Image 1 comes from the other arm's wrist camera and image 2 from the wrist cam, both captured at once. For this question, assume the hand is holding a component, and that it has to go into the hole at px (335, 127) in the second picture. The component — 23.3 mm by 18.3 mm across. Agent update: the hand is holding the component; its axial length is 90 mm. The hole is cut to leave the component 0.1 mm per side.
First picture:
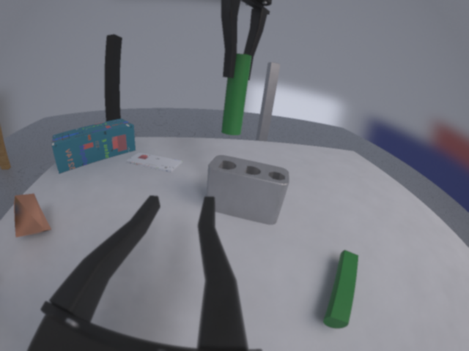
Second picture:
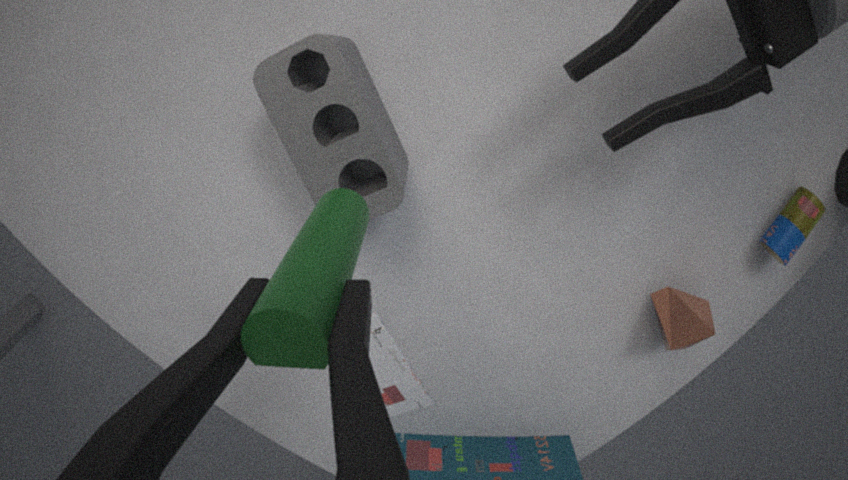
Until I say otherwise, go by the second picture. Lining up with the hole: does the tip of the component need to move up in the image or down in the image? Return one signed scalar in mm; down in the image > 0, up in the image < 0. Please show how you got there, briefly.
Tip at [342, 214], hole at [335, 127]
Gap along the axis ≈ 40.7 mm
Pushed straight in, it lands at [356, 184]
Its miss has a component of 58.1 px down in the image
Scale that way ≈ 1.93 px/mm
Offset = 58.1 / 1.93 = 30.1 mm
=> -30.1
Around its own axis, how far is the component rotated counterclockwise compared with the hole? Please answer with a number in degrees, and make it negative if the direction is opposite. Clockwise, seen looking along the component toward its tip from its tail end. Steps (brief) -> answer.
Across its tip, its midline runs from [316, 214] to [369, 213]
Matched to the hole, that would run from [319, 224] to [366, 203]
So it's rolled about 23° clockwise
=> -23
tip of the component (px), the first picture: [230, 132]
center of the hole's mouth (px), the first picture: [251, 170]
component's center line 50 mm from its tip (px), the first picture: [236, 89]
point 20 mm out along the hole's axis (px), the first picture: [254, 154]
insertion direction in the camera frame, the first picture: [-0.12, 0.86, 0.49]
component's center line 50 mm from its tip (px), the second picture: [317, 270]
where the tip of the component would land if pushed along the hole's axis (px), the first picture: [227, 163]
